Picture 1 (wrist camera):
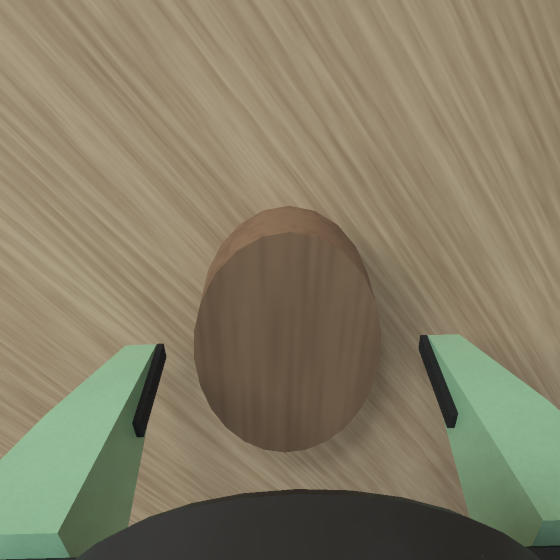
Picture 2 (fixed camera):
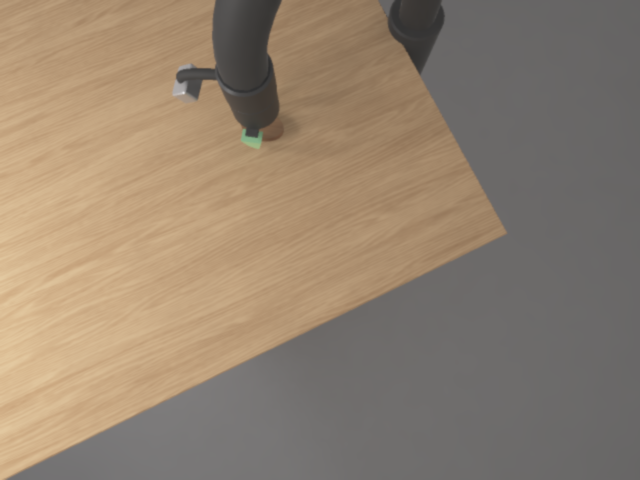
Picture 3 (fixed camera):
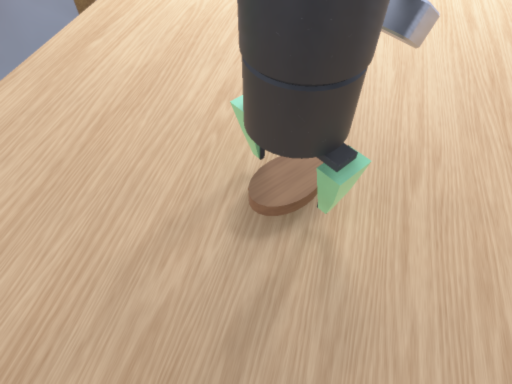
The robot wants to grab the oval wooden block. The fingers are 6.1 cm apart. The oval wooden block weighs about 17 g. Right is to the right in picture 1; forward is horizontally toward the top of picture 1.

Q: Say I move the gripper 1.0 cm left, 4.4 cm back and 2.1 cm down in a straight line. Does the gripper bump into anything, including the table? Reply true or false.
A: true
